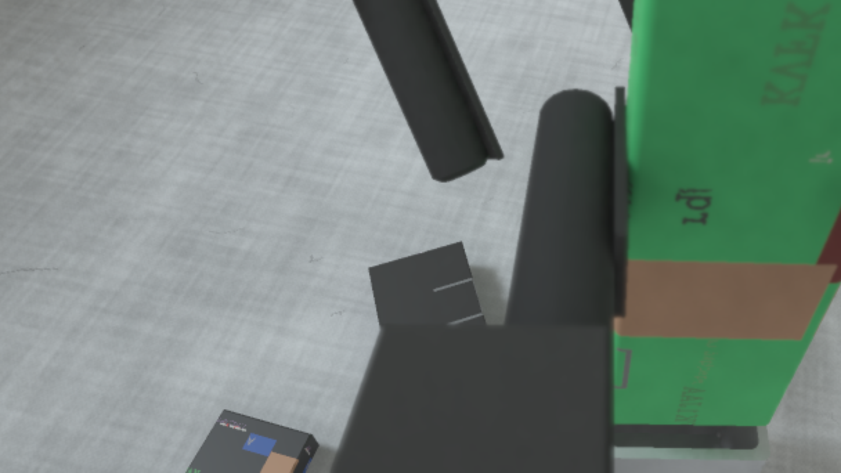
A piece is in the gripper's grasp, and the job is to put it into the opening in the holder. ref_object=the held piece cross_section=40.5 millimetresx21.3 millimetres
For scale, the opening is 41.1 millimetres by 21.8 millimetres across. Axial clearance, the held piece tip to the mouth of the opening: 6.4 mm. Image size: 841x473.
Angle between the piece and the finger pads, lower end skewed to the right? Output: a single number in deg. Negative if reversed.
-1
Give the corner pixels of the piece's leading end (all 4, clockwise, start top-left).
(606, 340), (760, 343), (771, 426), (605, 423)
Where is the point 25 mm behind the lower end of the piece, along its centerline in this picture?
(698, 336)
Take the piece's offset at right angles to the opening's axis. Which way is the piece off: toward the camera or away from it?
Away from the camera, 3.7 mm.
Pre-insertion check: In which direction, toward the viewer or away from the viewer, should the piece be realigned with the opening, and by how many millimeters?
Toward the viewer, 3.7 mm
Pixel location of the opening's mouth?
(675, 403)
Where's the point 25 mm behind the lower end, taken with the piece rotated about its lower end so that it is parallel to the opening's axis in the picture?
(699, 336)
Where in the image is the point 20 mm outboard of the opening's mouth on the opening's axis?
(684, 370)
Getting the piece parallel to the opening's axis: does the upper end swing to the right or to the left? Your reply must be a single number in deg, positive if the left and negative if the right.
-1
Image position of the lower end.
(686, 381)
